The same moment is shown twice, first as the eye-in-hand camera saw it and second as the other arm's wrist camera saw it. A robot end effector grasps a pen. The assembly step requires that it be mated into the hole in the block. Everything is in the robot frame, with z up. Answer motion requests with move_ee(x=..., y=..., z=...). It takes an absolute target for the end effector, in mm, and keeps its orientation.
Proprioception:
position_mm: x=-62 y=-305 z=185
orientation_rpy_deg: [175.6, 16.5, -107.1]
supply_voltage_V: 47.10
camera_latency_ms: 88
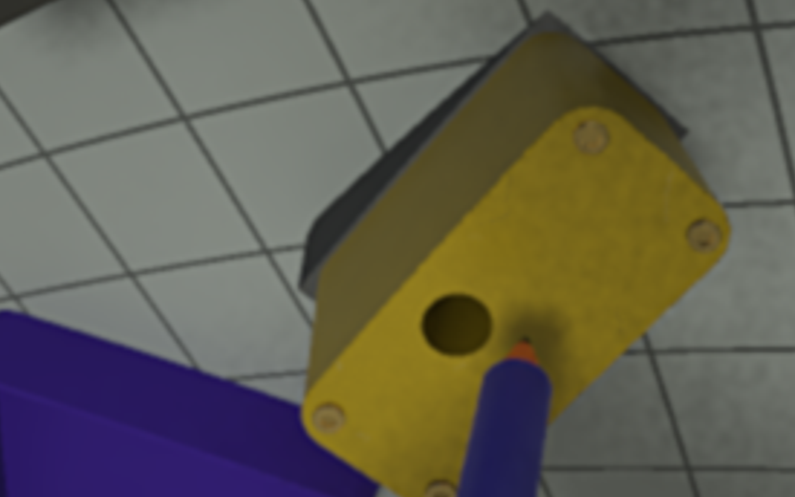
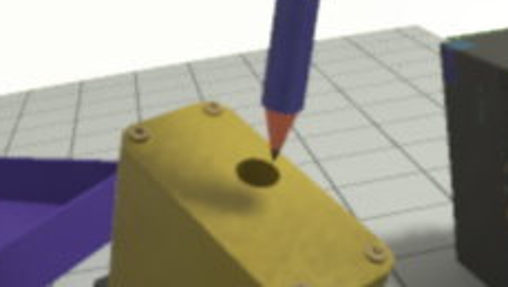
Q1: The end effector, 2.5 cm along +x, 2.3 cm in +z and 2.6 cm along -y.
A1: move_ee(x=-37, y=-331, z=208)
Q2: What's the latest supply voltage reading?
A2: 47.10 V
